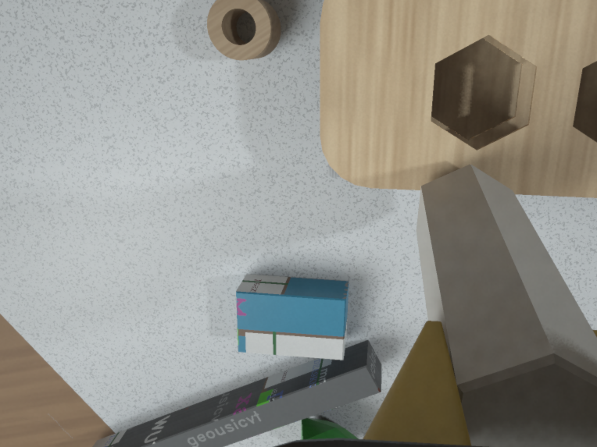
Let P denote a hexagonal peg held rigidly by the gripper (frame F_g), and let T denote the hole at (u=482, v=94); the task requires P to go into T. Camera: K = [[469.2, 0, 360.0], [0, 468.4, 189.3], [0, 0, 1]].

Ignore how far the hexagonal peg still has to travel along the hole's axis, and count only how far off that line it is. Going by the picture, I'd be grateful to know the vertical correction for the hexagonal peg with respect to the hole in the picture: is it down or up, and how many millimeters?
Up, 43.0 mm

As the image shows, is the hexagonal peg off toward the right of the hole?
No

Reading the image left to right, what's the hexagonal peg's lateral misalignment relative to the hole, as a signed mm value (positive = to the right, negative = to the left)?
-4.7 mm

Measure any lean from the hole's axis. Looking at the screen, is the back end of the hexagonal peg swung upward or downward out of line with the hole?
downward
